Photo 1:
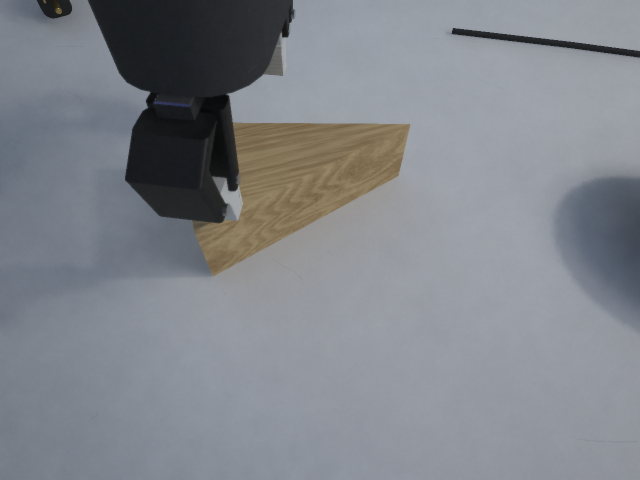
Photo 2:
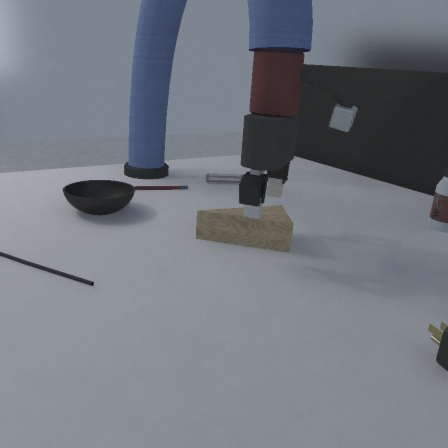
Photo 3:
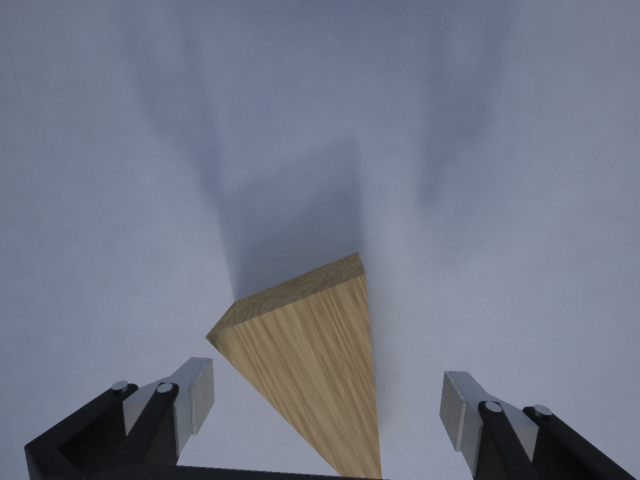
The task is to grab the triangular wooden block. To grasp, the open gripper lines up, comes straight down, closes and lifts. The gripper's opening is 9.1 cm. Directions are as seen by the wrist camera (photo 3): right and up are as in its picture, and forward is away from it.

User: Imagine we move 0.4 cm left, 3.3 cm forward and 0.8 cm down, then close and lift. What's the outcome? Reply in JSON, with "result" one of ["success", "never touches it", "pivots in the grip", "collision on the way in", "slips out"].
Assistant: {"result": "success"}

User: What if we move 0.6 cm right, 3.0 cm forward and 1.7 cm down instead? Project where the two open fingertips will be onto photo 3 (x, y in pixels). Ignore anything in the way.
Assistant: (246, 386) and (429, 396)

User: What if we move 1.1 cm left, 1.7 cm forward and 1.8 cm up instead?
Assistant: (203, 325) and (401, 334)

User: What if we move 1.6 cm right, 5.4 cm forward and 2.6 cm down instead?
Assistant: (274, 382) and (431, 391)

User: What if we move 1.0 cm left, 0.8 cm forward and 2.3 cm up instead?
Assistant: (197, 318) and (409, 328)

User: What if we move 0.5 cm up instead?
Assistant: (214, 368) and (441, 380)
